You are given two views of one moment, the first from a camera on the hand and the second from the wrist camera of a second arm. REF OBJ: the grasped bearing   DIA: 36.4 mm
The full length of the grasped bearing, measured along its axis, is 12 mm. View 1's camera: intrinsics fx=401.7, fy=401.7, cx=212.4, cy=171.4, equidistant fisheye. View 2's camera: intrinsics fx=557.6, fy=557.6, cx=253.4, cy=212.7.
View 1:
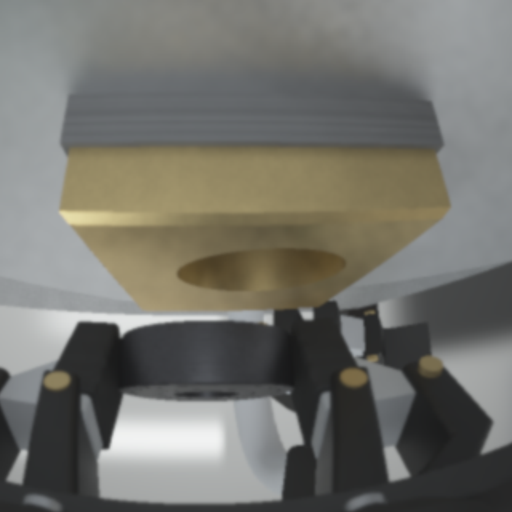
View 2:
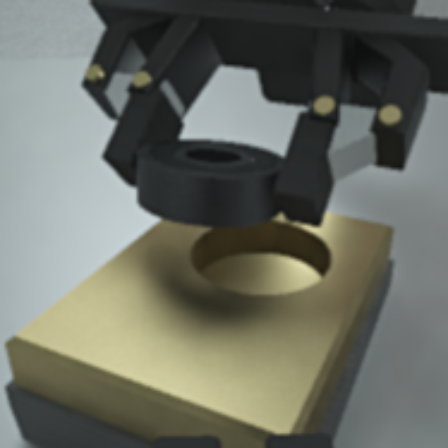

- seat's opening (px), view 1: [261, 274]
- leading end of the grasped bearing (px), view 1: [205, 342]
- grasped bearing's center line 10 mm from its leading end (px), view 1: [206, 387]
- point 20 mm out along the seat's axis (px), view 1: [266, 365]
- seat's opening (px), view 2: [261, 252]
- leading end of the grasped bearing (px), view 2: [210, 201]
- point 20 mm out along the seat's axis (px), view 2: [263, 183]
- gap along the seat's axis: 14.4 mm
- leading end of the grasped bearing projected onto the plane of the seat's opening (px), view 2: [211, 250]
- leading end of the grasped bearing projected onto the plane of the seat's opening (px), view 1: [205, 279]

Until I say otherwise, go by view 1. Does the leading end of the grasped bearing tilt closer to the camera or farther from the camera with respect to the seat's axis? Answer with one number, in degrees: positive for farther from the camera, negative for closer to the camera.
+9

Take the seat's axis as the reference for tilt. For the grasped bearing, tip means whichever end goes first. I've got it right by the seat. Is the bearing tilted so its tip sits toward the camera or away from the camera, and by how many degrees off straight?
Tip away from the camera, 9°

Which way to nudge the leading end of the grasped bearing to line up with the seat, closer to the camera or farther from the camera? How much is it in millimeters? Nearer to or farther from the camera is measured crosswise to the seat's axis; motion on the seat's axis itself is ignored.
closer, 3.6 mm

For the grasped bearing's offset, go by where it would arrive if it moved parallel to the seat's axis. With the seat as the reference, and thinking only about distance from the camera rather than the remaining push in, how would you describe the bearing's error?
Further from the camera than the target
